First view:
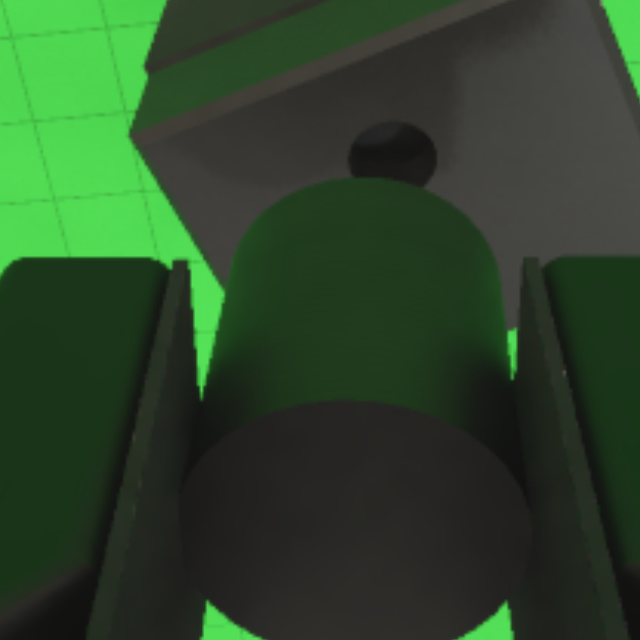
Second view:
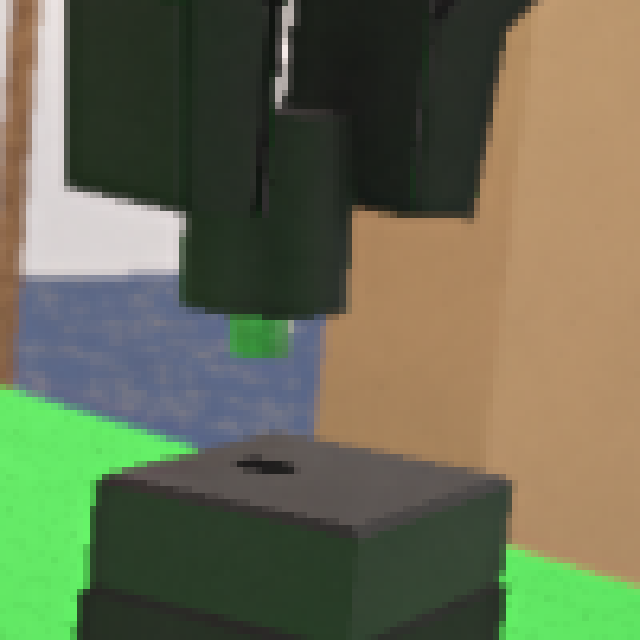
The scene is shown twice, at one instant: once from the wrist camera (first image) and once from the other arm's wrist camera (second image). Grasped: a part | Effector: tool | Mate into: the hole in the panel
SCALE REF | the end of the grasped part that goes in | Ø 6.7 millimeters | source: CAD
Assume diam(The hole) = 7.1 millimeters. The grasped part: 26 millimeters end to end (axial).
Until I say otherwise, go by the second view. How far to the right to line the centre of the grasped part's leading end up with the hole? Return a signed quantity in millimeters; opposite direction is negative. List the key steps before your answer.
Tip at (260, 354), hole at (266, 466)
Gap along the axis ≈ 12.4 mm
Pushed straight in, it lands at (249, 466)
Its miss has a component of 16.6 px to the left
Scale that way ≈ 9.23 px/mm
Offset = 16.6 / 9.23 = 1.8 mm
Answer: 1.8
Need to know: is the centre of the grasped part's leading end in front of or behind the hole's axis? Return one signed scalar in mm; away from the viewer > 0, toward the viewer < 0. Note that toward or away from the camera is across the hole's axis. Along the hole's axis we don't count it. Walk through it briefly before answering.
The second view: tip at (260, 354), hole at (266, 466)
The first view: tip at (366, 249), hole at (392, 160)
Let g be the gap along the axis, d the offset away from the second view's camera, and s the offset to the right in the second view
s ≈ -1.8 mm
In the second view it looks 11.9 mm out along the axis: 0.98 g + 0.2 d = 11.9
In the first view it looks 6.2 mm out along the axis: 0.51 g - 0.65 d + 0.56 s = 6.2
Solving: g = 12.4 mm, d = -1.3 mm
Answer: -1.3
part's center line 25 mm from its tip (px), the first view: (353, 524)
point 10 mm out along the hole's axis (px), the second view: (274, 375)
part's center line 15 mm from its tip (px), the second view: (267, 214)
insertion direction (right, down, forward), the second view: [-0.08, 0.98, 0.17]
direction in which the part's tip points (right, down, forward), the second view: [-0.04, 0.98, 0.18]
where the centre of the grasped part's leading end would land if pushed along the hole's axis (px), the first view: (364, 159)
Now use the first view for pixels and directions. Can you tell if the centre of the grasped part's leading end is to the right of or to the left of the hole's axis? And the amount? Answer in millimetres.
left, 2.2 mm
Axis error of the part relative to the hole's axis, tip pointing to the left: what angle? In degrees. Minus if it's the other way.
-2
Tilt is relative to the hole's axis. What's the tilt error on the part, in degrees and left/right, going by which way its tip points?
2° right
